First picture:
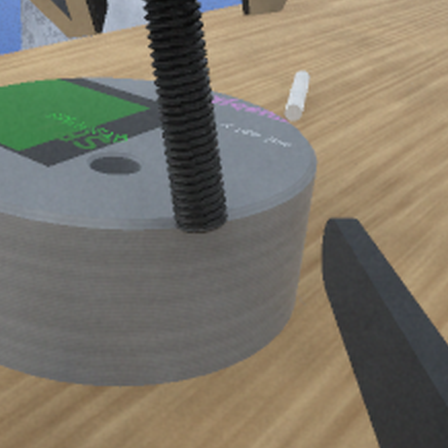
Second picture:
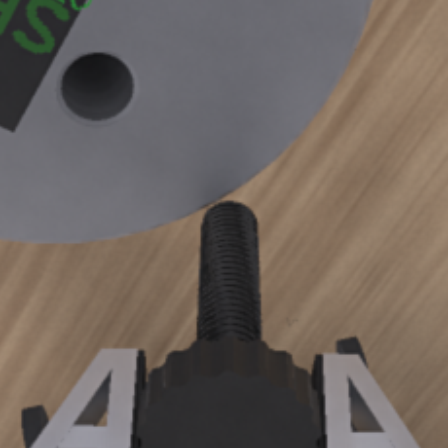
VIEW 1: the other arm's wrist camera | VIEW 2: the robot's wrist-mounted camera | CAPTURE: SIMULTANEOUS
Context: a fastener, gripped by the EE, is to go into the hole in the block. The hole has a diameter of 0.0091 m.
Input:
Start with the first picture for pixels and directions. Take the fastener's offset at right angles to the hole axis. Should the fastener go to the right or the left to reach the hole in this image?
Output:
The left

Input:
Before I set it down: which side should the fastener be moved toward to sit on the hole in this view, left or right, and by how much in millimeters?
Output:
Left, 14.5 millimeters

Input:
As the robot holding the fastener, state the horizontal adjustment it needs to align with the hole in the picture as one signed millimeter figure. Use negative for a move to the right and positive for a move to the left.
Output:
+14.5 mm

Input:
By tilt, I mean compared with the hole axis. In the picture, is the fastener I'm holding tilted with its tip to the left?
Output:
No

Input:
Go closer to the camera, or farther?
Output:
Farther.

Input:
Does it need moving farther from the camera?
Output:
Yes.
